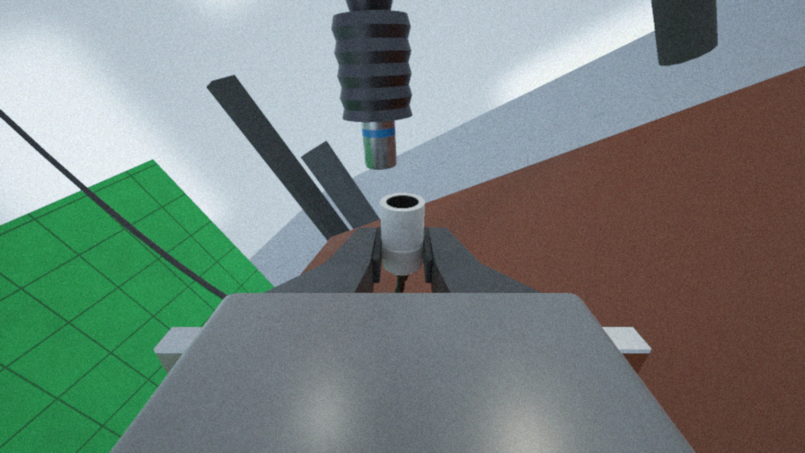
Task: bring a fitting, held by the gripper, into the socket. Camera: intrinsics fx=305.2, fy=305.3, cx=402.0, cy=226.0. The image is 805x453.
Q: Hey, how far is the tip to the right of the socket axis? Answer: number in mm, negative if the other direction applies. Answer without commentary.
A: -6.0

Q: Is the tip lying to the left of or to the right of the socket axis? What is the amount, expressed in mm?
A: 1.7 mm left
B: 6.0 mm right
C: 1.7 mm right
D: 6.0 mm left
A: D

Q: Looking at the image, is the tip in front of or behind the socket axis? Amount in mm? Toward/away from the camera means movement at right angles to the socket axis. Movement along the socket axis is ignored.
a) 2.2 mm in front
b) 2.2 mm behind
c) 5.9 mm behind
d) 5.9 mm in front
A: d

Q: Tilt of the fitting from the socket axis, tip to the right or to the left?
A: Right
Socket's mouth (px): (402, 201)
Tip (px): (381, 165)
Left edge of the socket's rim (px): (386, 201)
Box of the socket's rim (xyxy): [386, 195, 418, 208]
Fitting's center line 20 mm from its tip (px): (375, 83)
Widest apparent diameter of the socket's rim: 31 px
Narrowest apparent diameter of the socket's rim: 13 px
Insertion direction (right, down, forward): [0.00, 0.88, 0.48]
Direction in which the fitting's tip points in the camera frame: [0.04, 0.88, 0.48]

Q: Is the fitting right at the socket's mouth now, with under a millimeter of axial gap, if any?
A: No
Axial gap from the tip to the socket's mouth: 13.5 mm
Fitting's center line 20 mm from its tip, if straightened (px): (378, 83)
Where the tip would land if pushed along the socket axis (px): (382, 210)
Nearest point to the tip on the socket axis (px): (402, 158)
